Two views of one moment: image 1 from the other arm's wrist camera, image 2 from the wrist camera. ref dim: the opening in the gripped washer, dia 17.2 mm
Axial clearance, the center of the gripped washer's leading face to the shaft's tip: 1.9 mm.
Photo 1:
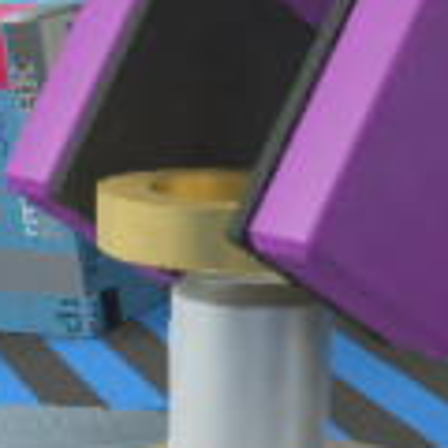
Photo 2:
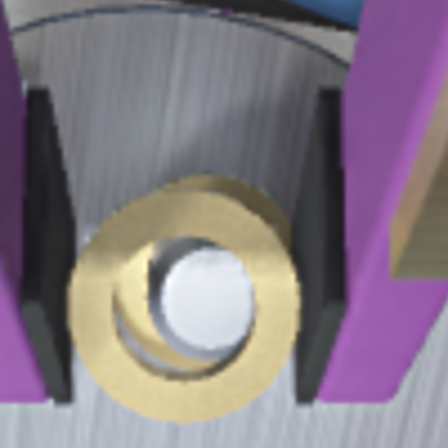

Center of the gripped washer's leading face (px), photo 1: (231, 248)
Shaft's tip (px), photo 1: (252, 272)
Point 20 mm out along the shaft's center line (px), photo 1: (258, 67)
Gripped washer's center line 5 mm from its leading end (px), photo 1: (232, 198)
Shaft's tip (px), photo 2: (211, 299)
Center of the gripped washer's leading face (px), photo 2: (184, 302)
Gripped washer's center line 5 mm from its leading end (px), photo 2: (184, 309)
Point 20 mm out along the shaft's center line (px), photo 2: (216, 327)
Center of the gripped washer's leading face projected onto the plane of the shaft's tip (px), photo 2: (184, 299)
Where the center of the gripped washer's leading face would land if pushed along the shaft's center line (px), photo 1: (231, 266)

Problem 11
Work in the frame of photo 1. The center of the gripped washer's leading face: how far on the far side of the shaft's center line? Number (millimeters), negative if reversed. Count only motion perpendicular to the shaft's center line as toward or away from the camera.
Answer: +3

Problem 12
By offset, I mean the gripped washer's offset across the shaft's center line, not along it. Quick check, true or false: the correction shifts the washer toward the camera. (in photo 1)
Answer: True
